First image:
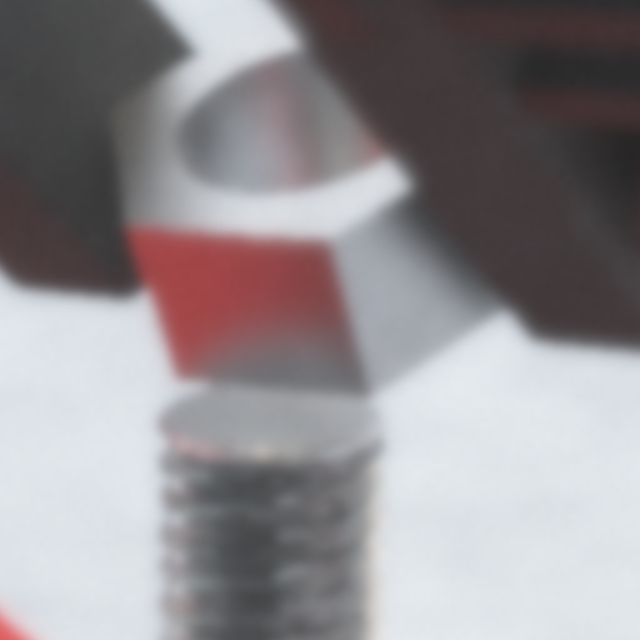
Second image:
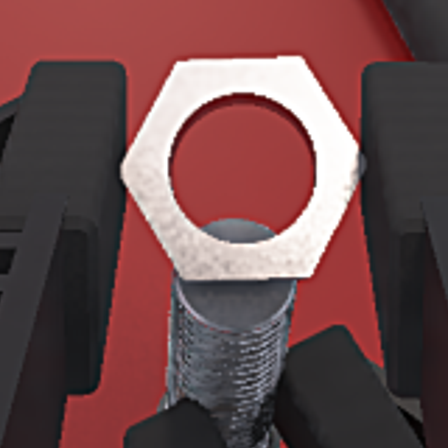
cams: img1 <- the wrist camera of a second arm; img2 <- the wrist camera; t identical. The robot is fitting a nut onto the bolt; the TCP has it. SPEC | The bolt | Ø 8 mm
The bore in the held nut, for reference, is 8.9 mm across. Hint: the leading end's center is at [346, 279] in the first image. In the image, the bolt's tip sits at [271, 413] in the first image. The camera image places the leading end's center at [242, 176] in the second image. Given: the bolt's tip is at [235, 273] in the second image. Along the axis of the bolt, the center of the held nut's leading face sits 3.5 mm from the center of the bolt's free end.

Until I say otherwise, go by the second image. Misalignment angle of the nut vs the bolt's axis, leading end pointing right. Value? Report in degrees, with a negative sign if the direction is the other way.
0

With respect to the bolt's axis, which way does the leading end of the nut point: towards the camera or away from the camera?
away

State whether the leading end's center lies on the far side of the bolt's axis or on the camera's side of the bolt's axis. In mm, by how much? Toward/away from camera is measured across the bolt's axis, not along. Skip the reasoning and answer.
far side, 4.9 mm

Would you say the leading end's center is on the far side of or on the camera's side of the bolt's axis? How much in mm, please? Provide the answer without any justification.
far side, 4.9 mm
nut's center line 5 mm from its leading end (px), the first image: [314, 161]
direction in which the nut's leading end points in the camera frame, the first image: [0.23, 0.78, 0.58]
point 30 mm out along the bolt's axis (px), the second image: [264, 16]
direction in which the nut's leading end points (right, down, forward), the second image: [0.02, 0.25, 0.97]
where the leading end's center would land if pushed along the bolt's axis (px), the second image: [240, 201]
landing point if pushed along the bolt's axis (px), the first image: [345, 375]
